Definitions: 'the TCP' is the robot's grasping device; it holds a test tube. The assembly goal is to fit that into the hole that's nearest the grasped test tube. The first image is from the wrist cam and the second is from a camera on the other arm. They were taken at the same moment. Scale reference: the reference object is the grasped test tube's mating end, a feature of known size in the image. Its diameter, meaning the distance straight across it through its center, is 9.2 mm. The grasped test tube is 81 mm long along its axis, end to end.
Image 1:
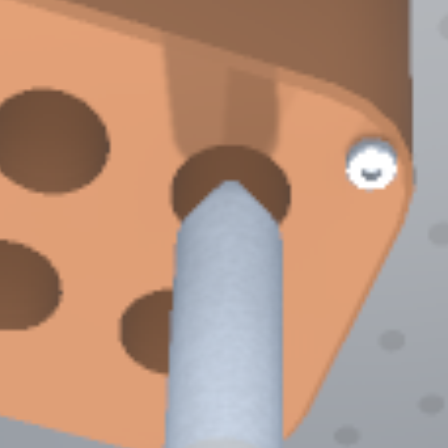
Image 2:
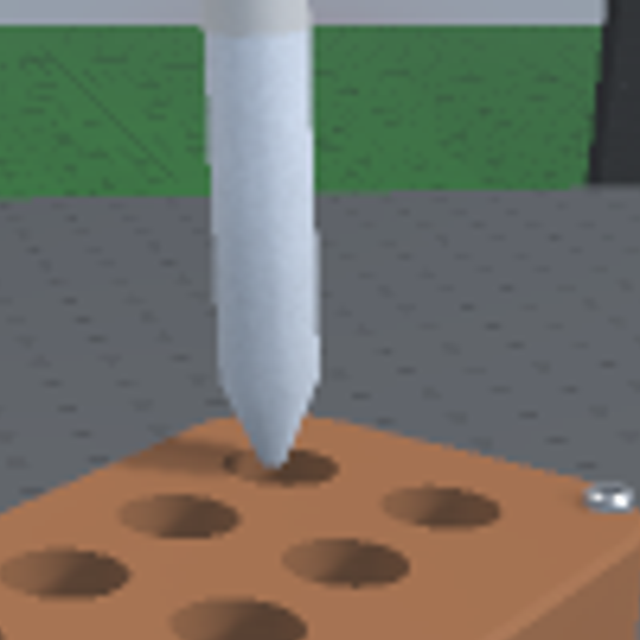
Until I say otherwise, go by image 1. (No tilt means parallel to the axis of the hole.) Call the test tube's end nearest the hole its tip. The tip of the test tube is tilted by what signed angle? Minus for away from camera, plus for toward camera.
-5.7°

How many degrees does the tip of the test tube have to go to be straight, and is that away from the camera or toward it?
5.7°, toward the camera

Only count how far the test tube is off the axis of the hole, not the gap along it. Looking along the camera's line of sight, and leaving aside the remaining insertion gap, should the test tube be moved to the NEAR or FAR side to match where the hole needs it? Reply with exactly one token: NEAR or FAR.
FAR

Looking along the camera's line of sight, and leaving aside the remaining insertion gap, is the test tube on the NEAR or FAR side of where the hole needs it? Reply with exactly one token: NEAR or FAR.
NEAR
